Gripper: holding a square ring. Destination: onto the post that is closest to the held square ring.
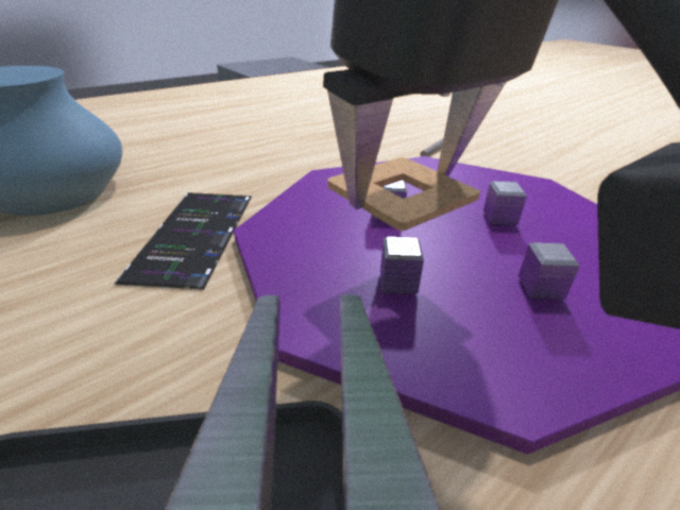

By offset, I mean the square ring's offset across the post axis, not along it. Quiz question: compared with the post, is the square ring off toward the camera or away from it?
Toward it

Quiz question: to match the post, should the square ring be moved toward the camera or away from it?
Away from it

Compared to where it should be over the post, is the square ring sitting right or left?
left

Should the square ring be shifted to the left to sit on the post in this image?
No

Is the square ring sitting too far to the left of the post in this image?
Yes
